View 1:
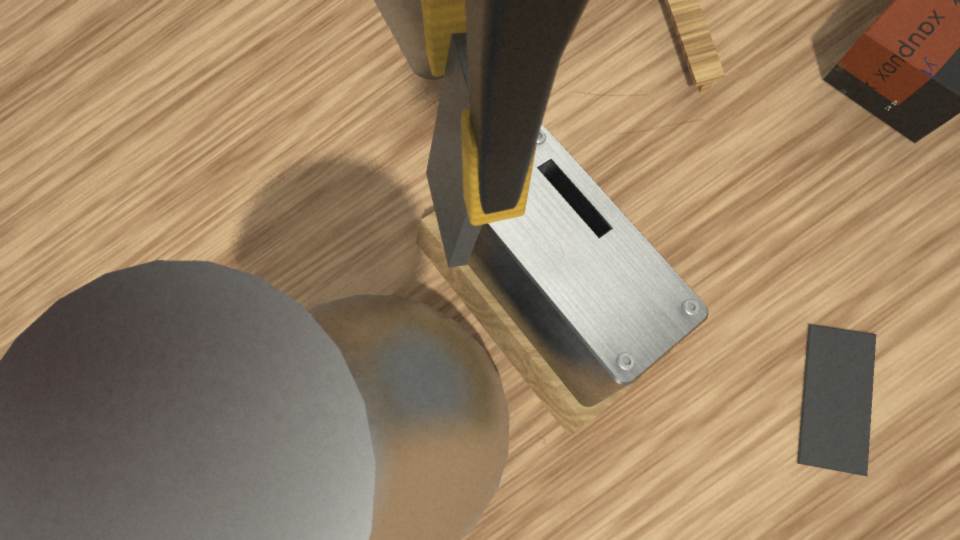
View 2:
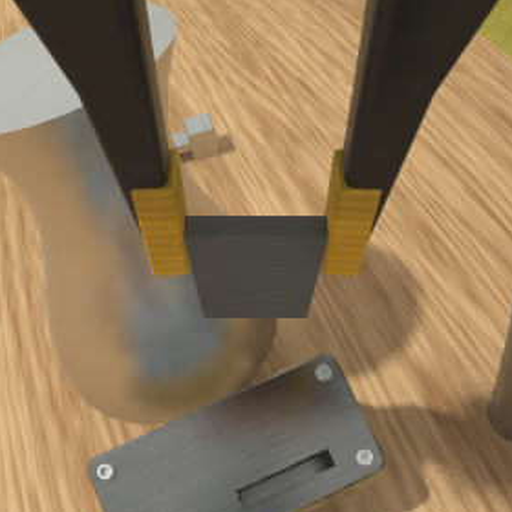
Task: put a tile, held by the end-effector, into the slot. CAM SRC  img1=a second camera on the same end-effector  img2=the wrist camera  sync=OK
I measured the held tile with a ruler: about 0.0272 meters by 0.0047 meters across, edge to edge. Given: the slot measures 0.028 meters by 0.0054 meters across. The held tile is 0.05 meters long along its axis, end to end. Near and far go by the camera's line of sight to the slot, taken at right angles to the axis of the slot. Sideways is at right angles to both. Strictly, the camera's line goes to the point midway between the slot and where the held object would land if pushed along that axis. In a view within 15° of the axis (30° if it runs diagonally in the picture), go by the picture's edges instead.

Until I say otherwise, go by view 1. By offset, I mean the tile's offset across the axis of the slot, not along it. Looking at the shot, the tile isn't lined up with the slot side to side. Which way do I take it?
Right

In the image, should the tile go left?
No

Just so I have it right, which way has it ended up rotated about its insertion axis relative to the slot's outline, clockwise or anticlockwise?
Clockwise

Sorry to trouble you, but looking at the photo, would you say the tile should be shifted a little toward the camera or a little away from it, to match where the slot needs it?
away

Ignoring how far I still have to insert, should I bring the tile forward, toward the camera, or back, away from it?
I should bring it back.
